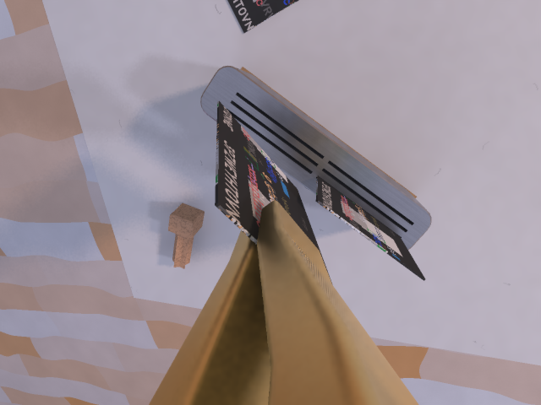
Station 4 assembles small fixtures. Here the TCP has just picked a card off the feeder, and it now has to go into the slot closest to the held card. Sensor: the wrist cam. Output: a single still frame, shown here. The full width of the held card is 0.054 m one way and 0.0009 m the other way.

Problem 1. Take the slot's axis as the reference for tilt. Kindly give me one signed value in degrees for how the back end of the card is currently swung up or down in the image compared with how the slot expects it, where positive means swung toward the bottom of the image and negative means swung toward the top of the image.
+15.1°
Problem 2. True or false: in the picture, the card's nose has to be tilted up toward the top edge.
False
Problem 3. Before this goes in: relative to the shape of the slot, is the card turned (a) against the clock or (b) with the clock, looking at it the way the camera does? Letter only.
b
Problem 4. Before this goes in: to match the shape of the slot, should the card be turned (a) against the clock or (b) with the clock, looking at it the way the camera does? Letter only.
a
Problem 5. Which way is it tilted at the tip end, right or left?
left
